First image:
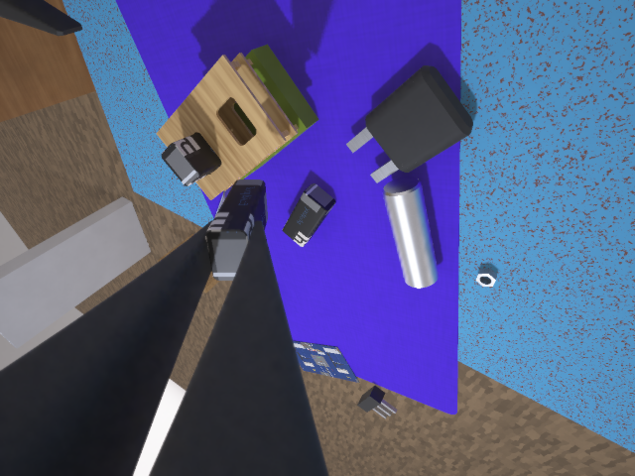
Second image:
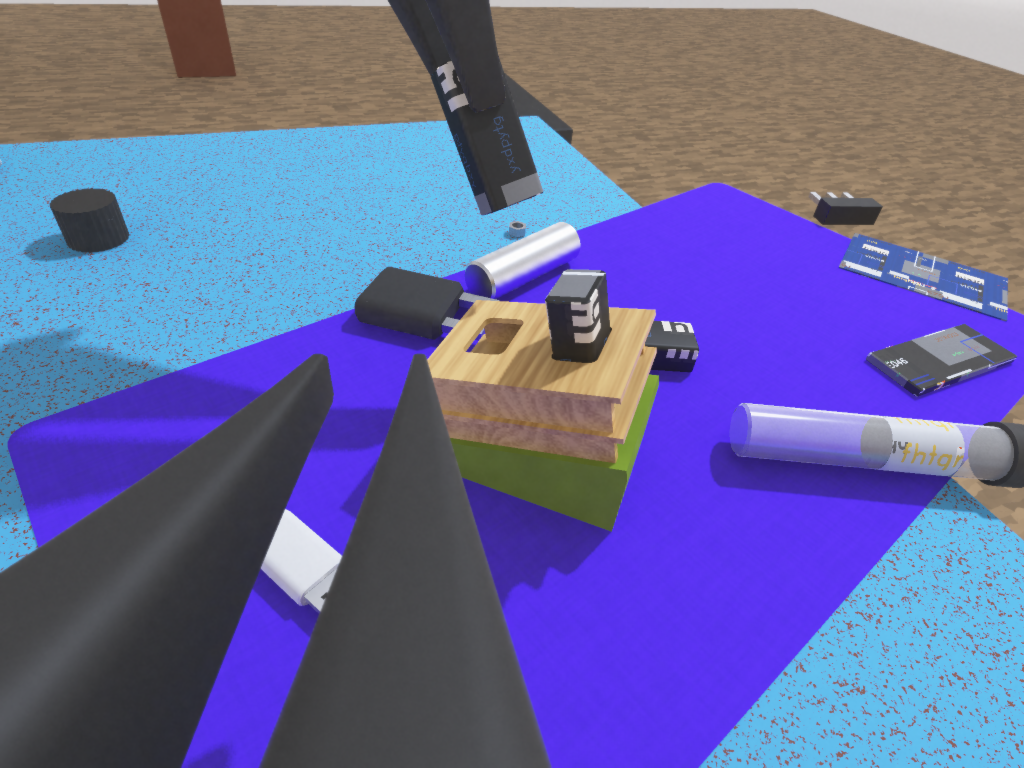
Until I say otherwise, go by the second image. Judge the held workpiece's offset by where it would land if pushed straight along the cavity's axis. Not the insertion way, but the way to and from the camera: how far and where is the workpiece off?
33.0 mm too far from the camera
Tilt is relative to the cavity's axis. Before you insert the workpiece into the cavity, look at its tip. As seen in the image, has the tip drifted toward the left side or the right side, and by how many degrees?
The right side, 10 degrees
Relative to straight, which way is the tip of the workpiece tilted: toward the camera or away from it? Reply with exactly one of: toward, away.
toward
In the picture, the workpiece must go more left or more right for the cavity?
More left
